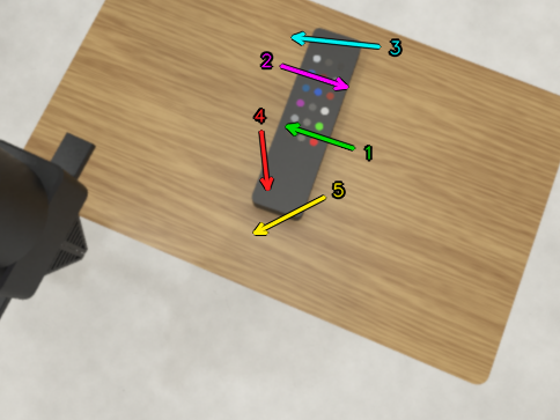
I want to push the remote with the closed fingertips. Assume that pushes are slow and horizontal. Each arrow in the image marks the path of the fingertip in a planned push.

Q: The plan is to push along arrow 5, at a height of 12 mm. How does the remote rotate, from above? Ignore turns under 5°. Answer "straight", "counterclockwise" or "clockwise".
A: clockwise
